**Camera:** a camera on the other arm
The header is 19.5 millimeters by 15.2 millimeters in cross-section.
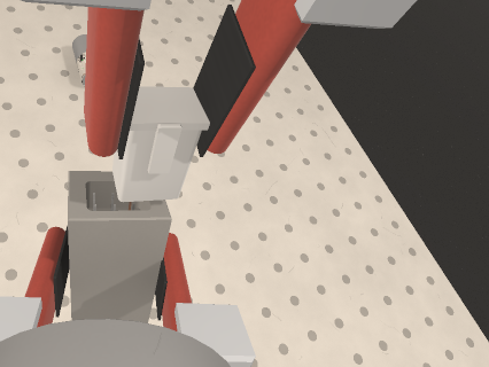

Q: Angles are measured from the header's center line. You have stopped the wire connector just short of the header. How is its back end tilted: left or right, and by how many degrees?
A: Right, 2°

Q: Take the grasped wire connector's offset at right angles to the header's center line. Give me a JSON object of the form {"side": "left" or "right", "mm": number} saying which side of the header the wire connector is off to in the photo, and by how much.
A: {"side": "right", "mm": 8.1}

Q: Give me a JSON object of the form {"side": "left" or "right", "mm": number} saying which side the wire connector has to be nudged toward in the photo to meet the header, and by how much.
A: {"side": "left", "mm": 8.1}

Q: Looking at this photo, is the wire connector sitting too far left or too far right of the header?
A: It's sitting too far right.

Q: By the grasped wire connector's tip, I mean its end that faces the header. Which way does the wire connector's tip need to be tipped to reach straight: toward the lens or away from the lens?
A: Toward the lens, by 11°.

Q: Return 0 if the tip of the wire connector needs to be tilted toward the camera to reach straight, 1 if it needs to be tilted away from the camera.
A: 0

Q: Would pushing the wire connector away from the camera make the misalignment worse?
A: Yes

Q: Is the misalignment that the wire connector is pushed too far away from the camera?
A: Yes

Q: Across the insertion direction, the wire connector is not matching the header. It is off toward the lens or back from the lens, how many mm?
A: Back from the lens, 1.7 mm.

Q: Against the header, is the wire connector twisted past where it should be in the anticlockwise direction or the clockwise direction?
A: anticlockwise
